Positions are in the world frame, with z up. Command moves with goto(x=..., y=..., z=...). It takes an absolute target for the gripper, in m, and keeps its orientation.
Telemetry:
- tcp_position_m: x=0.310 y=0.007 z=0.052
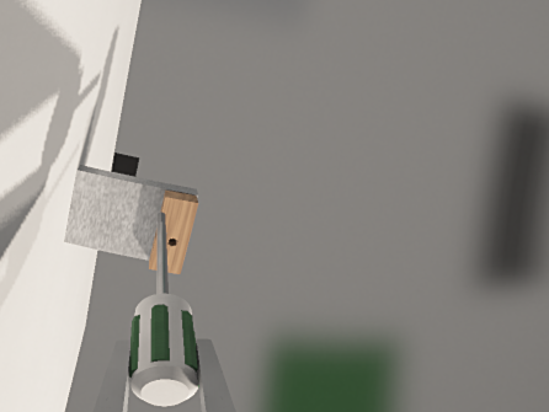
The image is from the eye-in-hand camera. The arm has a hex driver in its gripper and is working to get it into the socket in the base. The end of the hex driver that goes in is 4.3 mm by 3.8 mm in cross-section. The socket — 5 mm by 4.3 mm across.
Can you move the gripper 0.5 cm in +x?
goto(x=0.315, y=0.007, z=0.052)
